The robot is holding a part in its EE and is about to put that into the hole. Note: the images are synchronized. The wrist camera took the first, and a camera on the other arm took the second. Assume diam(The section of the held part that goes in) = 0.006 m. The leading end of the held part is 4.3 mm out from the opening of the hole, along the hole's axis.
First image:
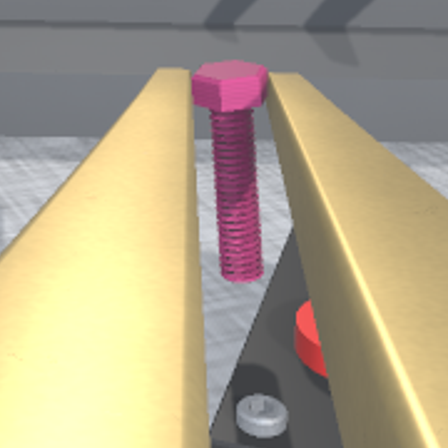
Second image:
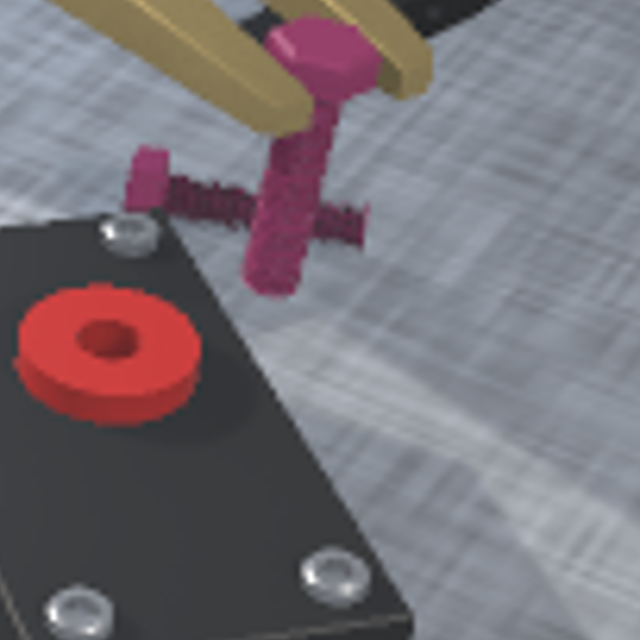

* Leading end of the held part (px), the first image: (242, 273)
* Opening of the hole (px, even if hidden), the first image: (364, 324)
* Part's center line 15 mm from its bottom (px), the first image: (234, 163)
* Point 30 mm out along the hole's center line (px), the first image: (372, 97)
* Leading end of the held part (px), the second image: (268, 282)
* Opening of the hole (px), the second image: (109, 339)
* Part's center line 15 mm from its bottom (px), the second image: (299, 153)
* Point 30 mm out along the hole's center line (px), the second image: (138, 81)
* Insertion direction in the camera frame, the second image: [-0.02, 0.83, 0.56]
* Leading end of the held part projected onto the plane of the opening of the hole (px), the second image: (263, 317)
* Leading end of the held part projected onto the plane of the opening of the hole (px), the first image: (240, 305)

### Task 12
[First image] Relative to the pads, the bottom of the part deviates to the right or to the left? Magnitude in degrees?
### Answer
6° right

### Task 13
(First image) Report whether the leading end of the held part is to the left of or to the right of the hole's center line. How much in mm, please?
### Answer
16 mm left

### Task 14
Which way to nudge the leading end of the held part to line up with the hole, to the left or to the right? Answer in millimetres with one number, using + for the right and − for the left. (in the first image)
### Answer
16

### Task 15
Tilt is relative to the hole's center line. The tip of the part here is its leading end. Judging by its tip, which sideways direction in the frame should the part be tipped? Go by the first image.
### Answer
Left

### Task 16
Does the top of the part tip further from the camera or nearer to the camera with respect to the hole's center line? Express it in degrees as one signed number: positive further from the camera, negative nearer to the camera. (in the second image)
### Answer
3

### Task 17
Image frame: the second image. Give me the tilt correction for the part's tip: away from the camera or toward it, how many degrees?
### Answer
Away from the camera, 3°
